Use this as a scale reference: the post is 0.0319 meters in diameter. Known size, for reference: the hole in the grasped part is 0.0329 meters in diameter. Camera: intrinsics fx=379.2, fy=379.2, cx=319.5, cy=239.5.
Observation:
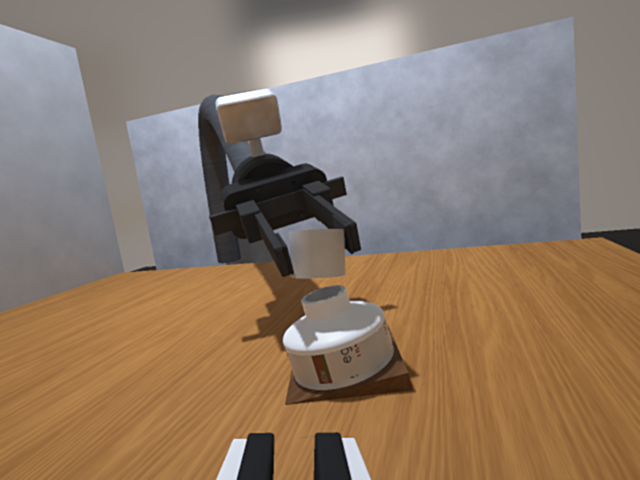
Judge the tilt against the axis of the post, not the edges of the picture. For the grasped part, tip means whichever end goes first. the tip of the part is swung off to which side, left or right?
left
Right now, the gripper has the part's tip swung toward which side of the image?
Left
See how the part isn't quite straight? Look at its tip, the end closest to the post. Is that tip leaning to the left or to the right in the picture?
Left
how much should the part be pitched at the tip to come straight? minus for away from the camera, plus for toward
-8.9°
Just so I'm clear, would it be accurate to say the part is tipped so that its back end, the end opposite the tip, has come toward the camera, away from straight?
No
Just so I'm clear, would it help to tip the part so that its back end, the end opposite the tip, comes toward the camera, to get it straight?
Yes
